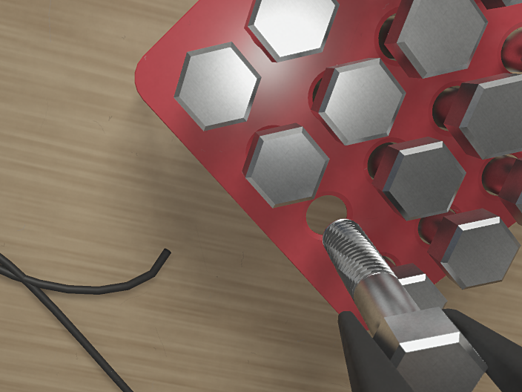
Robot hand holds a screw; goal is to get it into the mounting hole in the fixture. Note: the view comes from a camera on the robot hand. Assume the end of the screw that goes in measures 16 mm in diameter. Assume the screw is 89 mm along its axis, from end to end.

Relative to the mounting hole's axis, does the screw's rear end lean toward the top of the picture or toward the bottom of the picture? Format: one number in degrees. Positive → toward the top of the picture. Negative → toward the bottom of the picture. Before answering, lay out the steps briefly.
Tip at (341, 236)
50 mm back along its center line: (383, 302)
If it were straight, that would be at (384, 284)
The difference has a component of 18.2 px toward the bottom of the picture
At about 3.01 px/mm, that's 18.2 / 3.01 = 6.0 mm
Its rear end leans asin(6.0 / 50) = 7° that way, so its tip points toward the top of the picture
=> -7
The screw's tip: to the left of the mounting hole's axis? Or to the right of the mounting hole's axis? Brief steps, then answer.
Tip at (341, 236), mounting hole at (327, 216)
Gap along the axis ≈ 13.5 mm
Pushed straight in, it lands at (333, 226)
Its miss has a component of 6.5 px right
Scale that way ≈ 2.42 px/mm
Offset = 6.5 / 2.42 = 2.7 mm
=> right
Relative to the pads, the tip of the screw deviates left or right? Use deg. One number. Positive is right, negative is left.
0
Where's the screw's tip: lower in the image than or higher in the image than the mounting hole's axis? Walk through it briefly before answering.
Tip at (341, 236), mounting hole at (327, 216)
Gap along the axis ≈ 13.5 mm
Pushed straight in, it lands at (333, 226)
Its miss has a component of 10.7 px toward the bottom of the picture
Scale that way ≈ 2.36 px/mm
Offset = 10.7 / 2.36 = 4.5 mm
=> lower
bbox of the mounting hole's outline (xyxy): [306, 195, 348, 236]
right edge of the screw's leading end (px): (359, 236)
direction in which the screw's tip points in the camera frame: [-0.03, -0.44, 0.90]
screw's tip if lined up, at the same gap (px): (335, 225)
